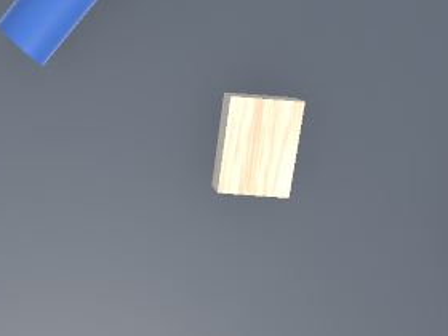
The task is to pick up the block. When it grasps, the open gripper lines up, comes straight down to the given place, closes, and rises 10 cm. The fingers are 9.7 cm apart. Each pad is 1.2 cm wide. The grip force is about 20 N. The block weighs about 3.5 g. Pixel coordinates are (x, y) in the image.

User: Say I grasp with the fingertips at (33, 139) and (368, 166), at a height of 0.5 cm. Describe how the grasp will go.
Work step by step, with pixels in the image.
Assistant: Way in: clear.
The fingers overlap it by 0.5 cm from their tips.
Width at the pads: 2.0 cm
Once gripped, the pads press on it head-on.
Weight: about 3.5 g
Center of mass: (256, 145), 0.4 cm horizontally from the middle of where it's gripped
The pads can hold that.
Answer: It's held firmly, and lifts cleanly.
